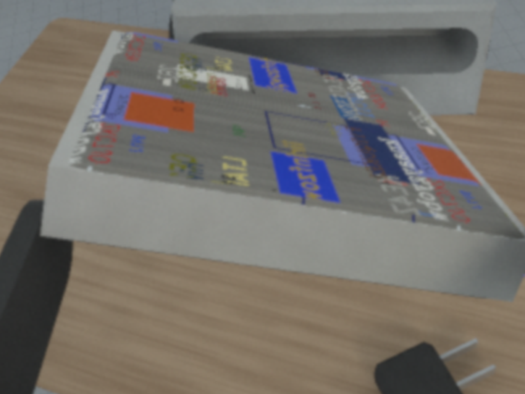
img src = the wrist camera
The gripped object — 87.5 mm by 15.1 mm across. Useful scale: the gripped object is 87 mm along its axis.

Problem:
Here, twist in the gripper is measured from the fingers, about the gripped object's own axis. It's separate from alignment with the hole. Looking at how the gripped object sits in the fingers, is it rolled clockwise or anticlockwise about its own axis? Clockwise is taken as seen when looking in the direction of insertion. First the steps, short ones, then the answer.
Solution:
Across its leading end, its midline runs from [112, 53] to [400, 108]
Square in the fingers, that would run from [111, 88] to [407, 76]
So it's rolled about 14° clockwise
Final answer: Clockwise

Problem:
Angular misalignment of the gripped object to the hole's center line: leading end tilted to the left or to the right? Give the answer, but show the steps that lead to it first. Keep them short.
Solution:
Leading end at [261, 82]
50 mm back along its center line: [280, 152]
If it were straight, that would be at [258, 194]
The difference has a component of 25.1 px to the right
At about 4.38 px/mm, that's 25.1 / 4.38 = 5.7 mm
Its rear end leans asin(5.7 / 50) = 7° that way, so its leading end points to the left
Final answer: Left

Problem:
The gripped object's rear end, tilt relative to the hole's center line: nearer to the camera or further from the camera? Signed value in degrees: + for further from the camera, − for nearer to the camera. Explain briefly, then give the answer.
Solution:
If it were straight, the gripped object would be seen about 31° from end-on
It's seen about 19° from end-on
Its rear end leans 31 - 19 = 12° nearer to the camera, so its leading end points further from the camera
Final answer: -12

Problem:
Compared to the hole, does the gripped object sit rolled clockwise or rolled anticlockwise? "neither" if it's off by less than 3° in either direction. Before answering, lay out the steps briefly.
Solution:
Across its leading end, its midline runs from [112, 53] to [400, 108]
Matched to the hole, that would run from [111, 91] to [407, 73]
So it's rolled about 15° clockwise
Final answer: Clockwise

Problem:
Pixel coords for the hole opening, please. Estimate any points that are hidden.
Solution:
[332, 53]

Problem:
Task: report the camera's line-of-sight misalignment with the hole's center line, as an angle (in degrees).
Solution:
29°

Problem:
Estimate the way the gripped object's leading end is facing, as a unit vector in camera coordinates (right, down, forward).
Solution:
[-0.10, -0.41, 0.91]

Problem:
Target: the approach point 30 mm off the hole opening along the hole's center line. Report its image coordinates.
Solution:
[339, 107]

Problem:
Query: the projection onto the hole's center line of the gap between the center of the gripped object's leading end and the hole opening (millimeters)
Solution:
13.8 mm

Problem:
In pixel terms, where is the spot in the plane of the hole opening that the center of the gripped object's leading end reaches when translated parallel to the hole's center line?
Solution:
[262, 58]
